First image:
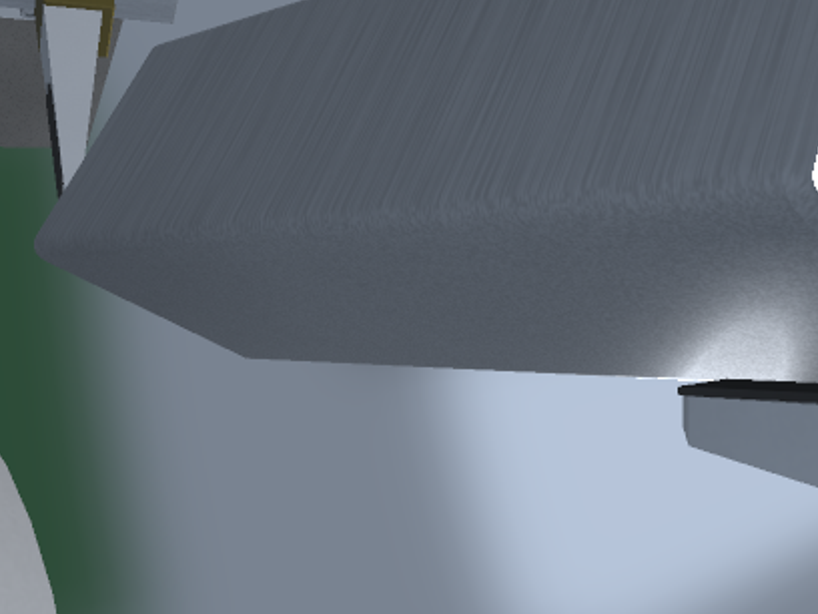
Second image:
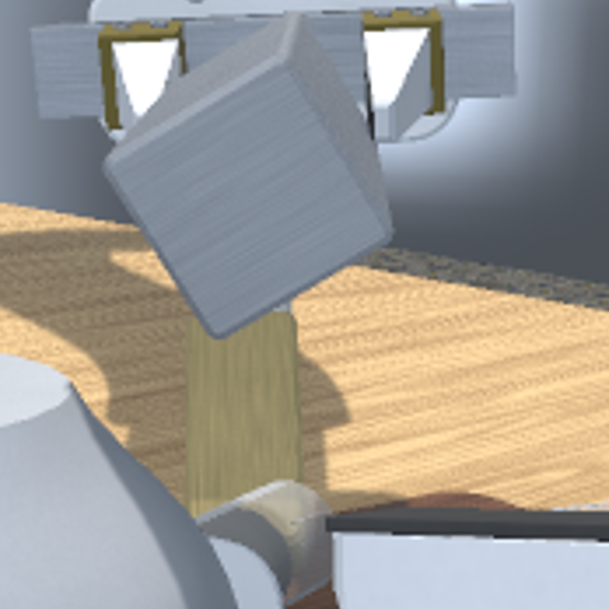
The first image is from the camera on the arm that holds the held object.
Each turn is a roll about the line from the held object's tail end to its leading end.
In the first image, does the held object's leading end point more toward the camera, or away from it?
away
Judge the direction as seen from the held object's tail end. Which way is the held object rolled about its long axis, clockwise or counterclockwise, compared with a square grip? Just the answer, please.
clockwise
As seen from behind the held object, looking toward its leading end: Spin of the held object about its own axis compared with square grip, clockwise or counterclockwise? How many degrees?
clockwise, 28 degrees
